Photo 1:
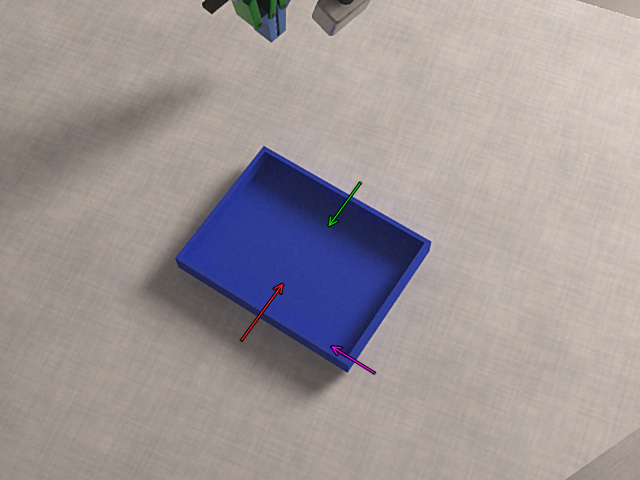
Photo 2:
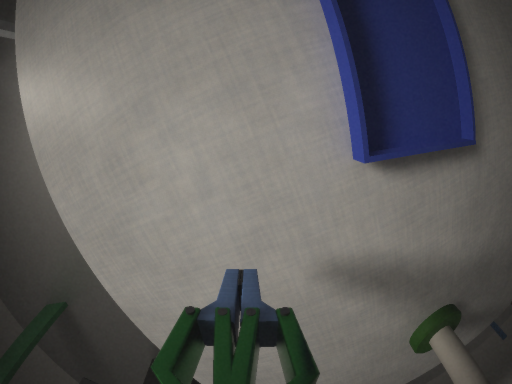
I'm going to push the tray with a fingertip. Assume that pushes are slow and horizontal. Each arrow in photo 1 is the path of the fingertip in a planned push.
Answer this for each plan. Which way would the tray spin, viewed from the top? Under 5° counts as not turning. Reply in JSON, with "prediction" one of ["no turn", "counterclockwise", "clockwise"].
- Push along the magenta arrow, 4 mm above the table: {"prediction": "clockwise"}
